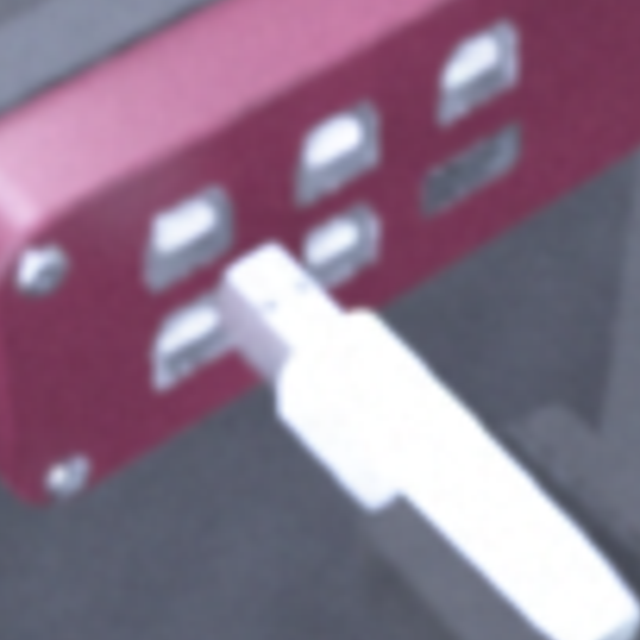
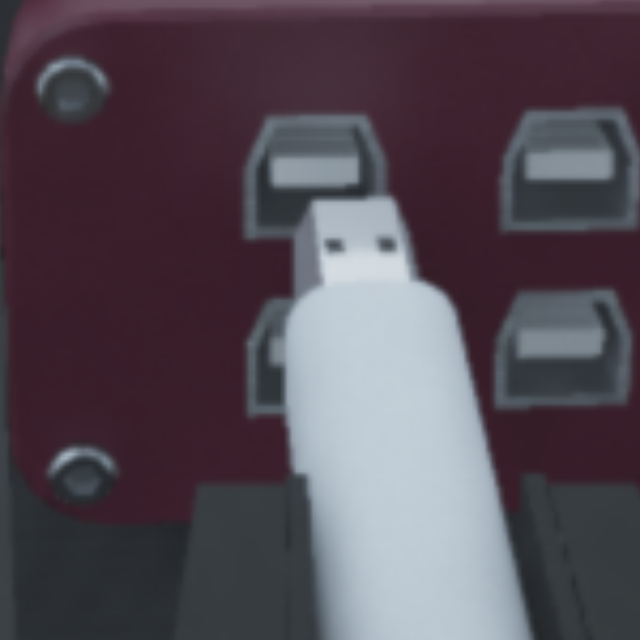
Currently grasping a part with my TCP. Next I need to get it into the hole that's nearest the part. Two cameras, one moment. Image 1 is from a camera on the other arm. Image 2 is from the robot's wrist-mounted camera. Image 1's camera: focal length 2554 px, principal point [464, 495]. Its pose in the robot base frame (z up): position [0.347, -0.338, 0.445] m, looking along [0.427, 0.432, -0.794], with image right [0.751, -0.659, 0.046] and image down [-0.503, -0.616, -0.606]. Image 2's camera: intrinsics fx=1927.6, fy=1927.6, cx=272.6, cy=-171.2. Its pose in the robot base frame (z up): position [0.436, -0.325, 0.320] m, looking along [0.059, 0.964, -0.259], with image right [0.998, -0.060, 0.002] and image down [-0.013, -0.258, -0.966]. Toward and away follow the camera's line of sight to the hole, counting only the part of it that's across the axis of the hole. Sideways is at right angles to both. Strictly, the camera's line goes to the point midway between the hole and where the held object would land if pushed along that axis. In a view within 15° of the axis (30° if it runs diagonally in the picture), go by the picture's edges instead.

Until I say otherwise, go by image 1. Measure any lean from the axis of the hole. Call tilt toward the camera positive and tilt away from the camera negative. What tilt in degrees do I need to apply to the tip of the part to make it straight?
-7°
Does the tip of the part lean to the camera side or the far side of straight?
It leans to the camera side, by 7°.
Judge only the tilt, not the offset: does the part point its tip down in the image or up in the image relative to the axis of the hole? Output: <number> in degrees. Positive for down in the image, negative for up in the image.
-4
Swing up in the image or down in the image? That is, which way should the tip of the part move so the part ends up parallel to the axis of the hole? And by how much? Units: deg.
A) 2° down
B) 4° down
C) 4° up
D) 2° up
B
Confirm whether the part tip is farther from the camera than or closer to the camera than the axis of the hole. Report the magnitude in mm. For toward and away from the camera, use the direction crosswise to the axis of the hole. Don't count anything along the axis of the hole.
2.6 mm farther
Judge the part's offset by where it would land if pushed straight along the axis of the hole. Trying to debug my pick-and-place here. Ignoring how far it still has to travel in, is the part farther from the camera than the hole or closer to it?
Farther
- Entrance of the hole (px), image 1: [189, 236]
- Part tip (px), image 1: [247, 279]
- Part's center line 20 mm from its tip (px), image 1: [377, 419]
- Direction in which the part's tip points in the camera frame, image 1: [-0.65, -0.69, 0.31]
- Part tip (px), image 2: [350, 241]
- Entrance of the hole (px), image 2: [316, 176]
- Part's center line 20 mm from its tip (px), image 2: [383, 434]
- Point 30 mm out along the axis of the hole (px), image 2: [358, 397]
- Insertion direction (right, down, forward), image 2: [-0.06, -0.26, 0.96]
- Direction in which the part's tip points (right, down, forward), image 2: [-0.06, -0.39, 0.92]
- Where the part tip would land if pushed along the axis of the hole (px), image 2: [342, 199]
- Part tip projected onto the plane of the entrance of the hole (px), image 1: [205, 241]
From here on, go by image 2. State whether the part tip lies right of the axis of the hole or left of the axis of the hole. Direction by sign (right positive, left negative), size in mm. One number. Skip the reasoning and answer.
1.5
